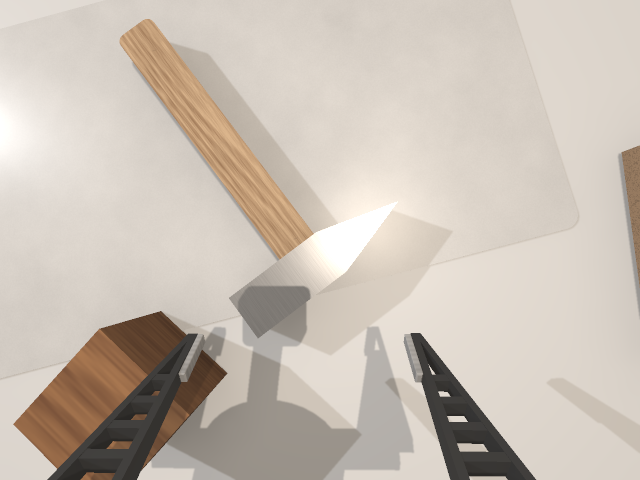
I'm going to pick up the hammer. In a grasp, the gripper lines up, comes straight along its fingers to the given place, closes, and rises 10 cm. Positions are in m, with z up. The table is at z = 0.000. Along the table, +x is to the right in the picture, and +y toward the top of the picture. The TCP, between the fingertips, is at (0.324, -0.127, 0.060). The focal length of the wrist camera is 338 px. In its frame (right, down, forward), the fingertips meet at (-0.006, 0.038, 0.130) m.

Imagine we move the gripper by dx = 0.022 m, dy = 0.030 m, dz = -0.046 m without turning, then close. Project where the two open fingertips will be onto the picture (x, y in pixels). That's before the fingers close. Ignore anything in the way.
(278, 261) and (424, 260)

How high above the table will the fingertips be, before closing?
0.014 m

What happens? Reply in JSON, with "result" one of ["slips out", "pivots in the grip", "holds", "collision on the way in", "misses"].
{"result": "collision on the way in"}

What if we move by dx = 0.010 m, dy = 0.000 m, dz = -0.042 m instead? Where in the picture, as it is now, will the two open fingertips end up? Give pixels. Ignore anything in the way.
(253, 319) and (404, 319)

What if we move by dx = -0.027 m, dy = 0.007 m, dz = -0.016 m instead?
(158, 312) and (333, 312)

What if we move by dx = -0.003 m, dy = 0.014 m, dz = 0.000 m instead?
(198, 301) and (396, 300)
